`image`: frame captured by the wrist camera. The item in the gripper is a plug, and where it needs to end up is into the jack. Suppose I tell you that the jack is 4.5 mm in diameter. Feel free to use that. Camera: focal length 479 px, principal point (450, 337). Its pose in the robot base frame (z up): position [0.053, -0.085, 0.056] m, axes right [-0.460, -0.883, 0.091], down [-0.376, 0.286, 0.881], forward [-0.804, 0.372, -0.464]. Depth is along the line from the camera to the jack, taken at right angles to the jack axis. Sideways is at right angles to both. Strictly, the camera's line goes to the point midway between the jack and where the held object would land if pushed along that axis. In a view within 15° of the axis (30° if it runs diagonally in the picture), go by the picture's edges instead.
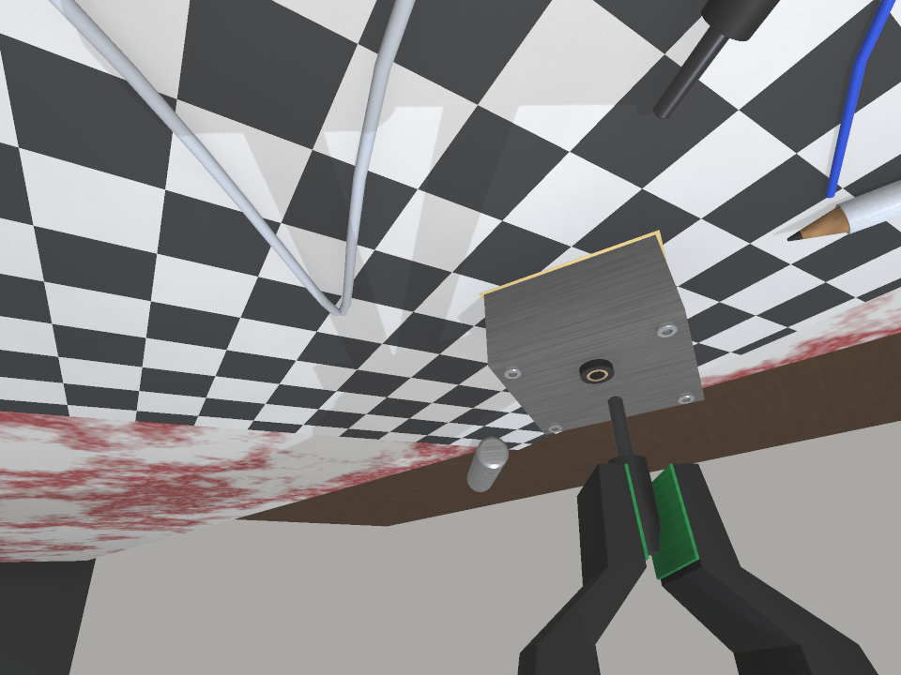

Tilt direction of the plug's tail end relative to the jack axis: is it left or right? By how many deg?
Left, 2°

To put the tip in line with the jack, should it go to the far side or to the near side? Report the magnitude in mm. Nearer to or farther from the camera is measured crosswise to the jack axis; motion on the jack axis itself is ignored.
Far side, 2.2 mm

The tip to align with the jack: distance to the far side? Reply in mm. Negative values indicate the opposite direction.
2.2

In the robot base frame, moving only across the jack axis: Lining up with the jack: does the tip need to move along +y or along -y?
+y

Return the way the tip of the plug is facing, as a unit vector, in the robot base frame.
[-0.15, -0.04, -0.99]

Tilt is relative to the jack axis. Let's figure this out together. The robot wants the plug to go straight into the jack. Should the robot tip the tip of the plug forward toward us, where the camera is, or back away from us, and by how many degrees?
Back away from us, 3 degrees.

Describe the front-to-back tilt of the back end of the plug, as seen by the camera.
Leaning away from the camera
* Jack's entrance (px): (597, 375)
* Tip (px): (614, 398)
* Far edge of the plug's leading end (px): (615, 400)
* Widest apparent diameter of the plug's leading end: 11 px
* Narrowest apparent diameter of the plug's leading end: 4 px
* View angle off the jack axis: 59°
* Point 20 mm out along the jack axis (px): (611, 437)
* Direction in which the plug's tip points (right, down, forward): [0.02, -0.83, 0.56]
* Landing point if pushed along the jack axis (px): (607, 369)
